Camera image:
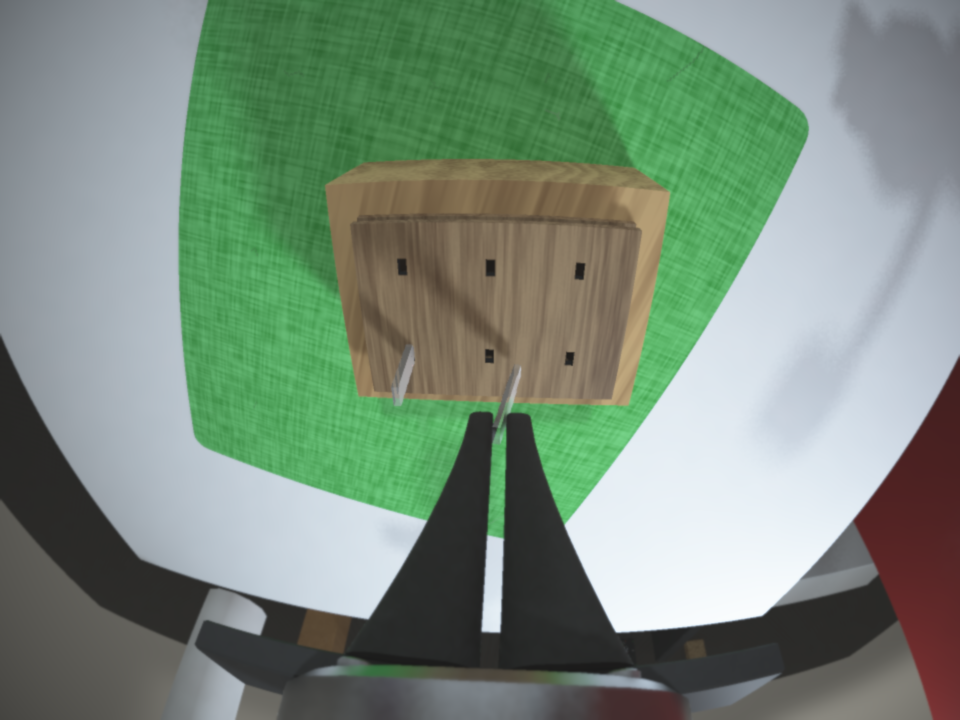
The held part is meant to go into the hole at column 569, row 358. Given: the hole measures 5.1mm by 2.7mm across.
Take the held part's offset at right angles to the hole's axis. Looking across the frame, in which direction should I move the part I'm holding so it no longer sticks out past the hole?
To the right.
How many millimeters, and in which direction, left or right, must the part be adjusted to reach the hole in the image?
16 mm, right
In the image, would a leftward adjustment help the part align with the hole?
No
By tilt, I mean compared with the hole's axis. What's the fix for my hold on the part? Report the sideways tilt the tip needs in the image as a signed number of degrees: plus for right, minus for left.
-12°
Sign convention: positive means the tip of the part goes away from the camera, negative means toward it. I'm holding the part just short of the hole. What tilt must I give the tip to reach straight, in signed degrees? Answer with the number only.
2
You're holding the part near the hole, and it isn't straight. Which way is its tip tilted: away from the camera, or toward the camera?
toward
